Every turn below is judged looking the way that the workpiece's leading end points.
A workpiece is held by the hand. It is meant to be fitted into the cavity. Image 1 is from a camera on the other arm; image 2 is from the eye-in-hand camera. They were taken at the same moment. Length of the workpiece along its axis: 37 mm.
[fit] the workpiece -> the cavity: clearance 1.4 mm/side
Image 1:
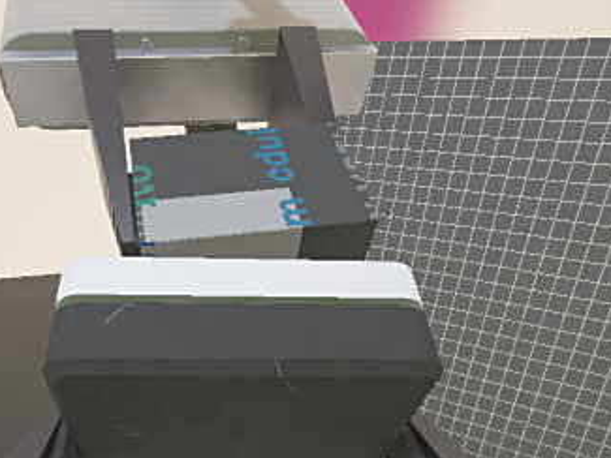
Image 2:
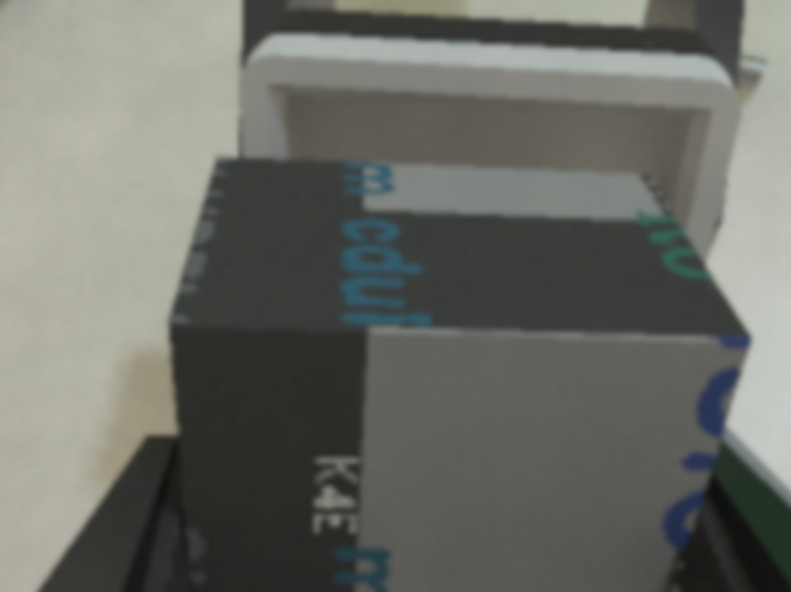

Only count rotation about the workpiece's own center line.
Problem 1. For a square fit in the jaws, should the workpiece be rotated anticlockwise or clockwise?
Anticlockwise

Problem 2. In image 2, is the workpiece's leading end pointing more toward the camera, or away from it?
Away
